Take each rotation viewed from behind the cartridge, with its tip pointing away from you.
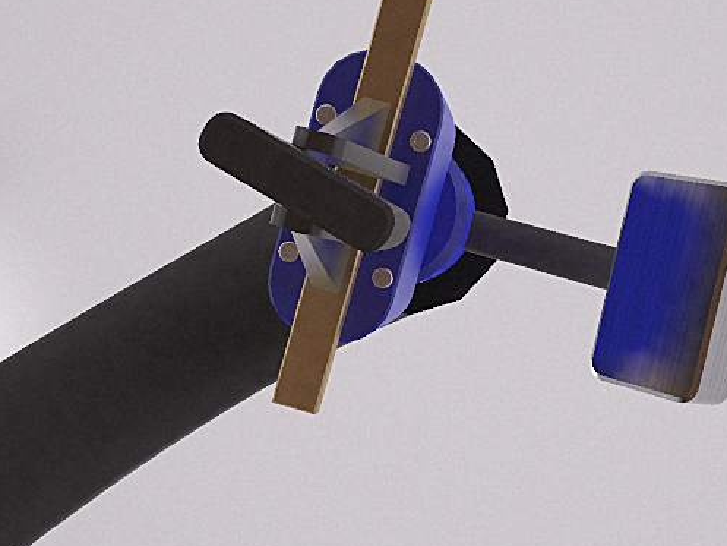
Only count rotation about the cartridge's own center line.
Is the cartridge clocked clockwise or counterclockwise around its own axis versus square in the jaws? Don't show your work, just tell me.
counterclockwise
